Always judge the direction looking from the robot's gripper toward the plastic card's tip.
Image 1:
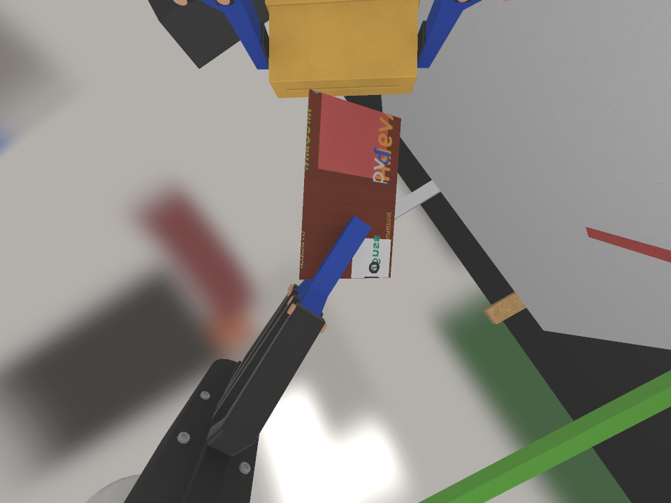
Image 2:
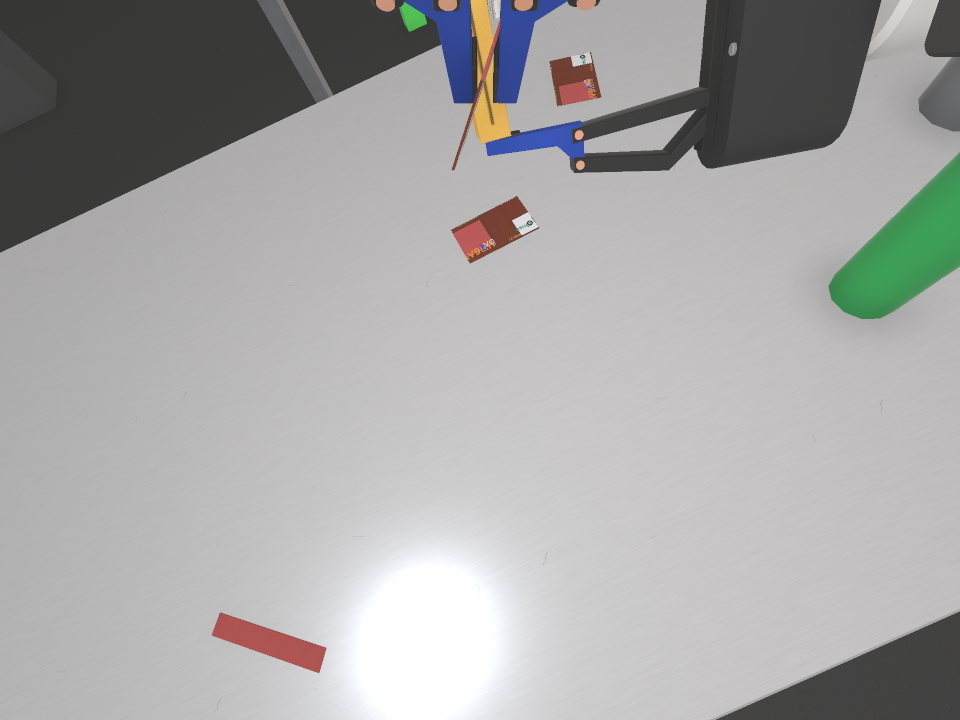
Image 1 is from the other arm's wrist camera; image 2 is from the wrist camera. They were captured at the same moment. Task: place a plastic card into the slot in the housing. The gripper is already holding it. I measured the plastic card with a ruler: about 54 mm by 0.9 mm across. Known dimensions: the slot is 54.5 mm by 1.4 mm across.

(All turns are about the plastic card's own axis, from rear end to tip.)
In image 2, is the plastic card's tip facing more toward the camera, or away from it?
Away
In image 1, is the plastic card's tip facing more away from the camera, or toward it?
Away
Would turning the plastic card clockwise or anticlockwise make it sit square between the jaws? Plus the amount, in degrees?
Anticlockwise, 21 degrees
